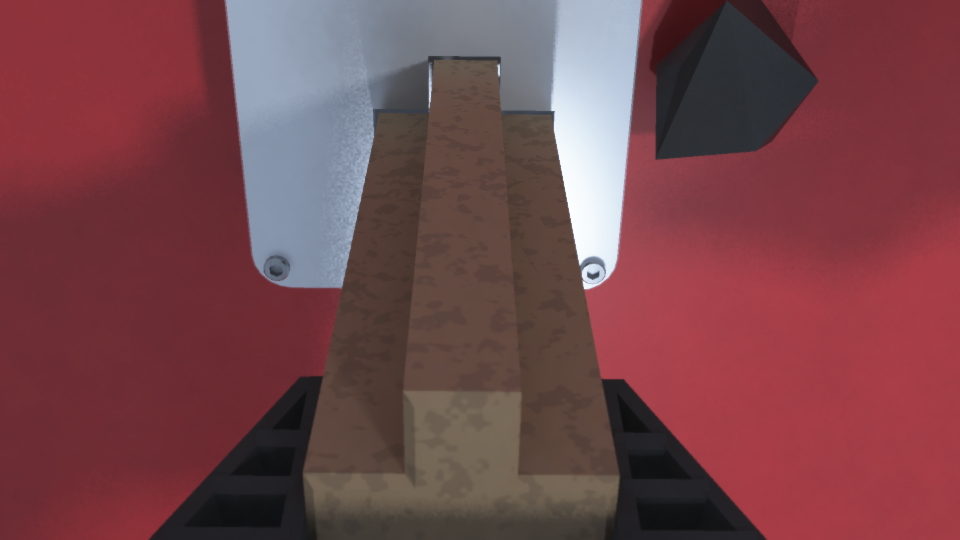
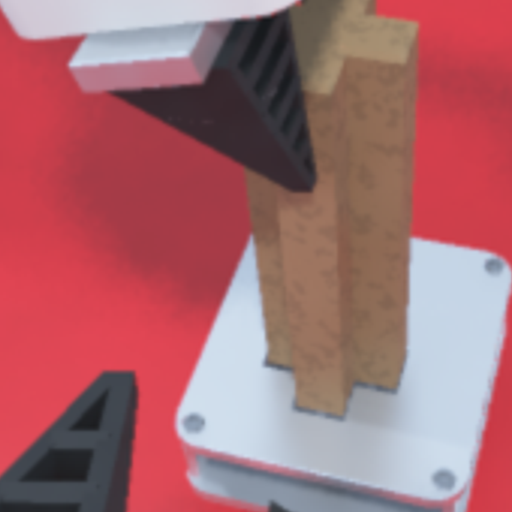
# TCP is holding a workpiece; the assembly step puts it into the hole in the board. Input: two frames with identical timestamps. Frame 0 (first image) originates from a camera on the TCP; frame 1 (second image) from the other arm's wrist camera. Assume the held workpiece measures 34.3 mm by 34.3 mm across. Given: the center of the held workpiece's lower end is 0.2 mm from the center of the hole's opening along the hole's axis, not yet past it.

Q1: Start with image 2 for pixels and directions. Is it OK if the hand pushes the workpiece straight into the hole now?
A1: Yes. It's lined up and straight, so push it straight in.
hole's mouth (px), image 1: (463, 143)
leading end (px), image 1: (464, 140)
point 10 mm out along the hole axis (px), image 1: (463, 162)
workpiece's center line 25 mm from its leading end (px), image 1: (464, 192)
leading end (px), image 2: (337, 359)
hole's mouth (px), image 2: (335, 358)
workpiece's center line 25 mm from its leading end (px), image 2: (335, 301)
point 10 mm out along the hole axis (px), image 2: (334, 335)
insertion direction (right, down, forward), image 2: [0.02, 0.64, 0.77]
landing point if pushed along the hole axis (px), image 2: (337, 359)
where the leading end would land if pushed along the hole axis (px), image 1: (464, 139)
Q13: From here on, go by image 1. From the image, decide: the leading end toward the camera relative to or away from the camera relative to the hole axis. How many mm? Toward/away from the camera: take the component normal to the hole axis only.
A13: 1 mm toward
